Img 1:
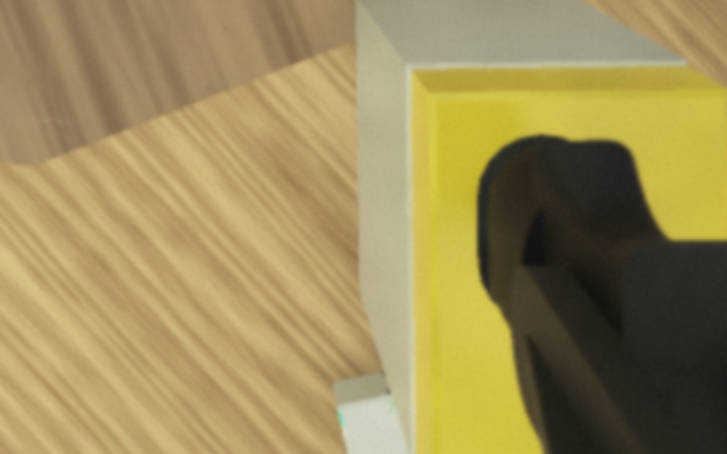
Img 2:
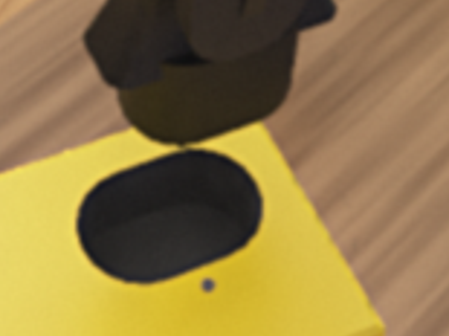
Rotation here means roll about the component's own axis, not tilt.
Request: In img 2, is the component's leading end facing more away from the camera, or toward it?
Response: away
